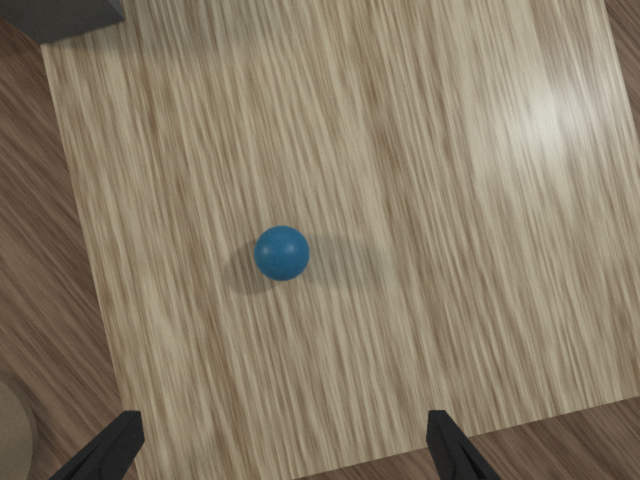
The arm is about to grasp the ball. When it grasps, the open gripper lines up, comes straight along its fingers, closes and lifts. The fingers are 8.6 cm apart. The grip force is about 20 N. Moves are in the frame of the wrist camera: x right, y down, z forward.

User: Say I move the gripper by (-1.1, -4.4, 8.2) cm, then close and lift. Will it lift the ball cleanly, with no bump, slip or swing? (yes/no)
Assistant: yes

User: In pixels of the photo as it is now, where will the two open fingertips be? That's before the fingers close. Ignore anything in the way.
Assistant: (200, 263) and (359, 263)

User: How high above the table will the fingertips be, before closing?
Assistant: 1.5 cm
